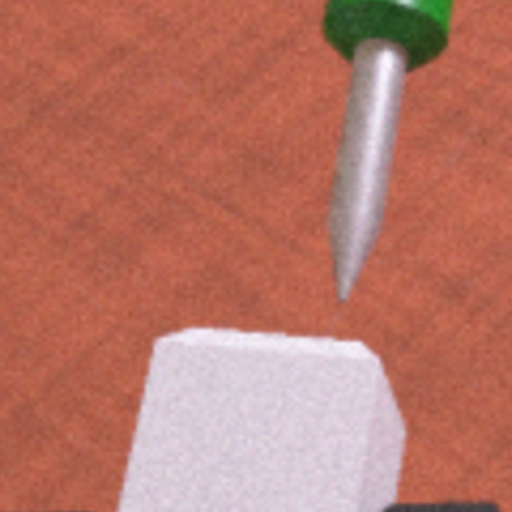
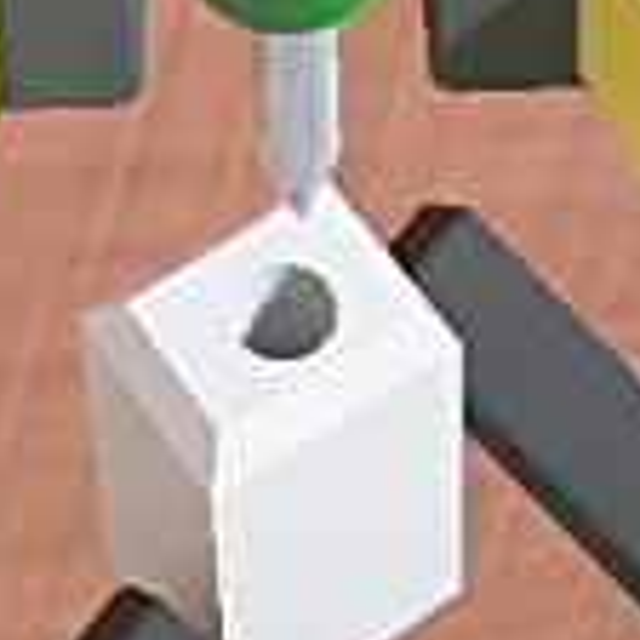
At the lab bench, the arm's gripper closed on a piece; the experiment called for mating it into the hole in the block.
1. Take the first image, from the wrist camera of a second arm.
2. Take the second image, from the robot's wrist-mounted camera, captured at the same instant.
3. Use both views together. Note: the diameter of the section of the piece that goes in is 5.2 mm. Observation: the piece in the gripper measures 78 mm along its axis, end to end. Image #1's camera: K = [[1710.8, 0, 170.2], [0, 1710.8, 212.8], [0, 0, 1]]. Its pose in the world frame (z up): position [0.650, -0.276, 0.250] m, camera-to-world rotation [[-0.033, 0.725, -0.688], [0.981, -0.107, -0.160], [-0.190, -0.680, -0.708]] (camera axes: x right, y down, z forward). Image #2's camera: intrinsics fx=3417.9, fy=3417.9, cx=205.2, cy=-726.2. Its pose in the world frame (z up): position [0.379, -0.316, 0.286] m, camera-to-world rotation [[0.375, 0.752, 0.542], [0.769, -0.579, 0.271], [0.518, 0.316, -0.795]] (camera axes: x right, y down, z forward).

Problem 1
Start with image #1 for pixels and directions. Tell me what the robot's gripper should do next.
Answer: Move the piece 3.1 mm left and 0.9 mm to the near side. Then slide it straight in.
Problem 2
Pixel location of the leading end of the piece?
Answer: [341, 301]
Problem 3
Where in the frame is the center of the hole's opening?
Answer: [296, 358]
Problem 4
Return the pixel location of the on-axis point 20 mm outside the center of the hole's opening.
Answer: [331, 162]
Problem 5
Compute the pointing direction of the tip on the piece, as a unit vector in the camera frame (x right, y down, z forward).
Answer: [-0.19, 0.89, -0.42]
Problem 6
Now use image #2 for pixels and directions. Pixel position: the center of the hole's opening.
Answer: [283, 312]
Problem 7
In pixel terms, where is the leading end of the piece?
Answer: [301, 215]
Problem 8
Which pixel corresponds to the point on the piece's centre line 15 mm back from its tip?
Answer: [294, 81]
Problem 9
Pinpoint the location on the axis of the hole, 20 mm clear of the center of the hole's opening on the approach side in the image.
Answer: [273, 133]
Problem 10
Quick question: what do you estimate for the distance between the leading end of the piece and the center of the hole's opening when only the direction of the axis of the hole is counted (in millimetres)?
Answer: 6.6 mm
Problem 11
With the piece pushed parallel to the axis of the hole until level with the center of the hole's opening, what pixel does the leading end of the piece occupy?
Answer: [304, 272]
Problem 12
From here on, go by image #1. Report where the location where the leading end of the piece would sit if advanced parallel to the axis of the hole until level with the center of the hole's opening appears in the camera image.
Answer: [330, 368]
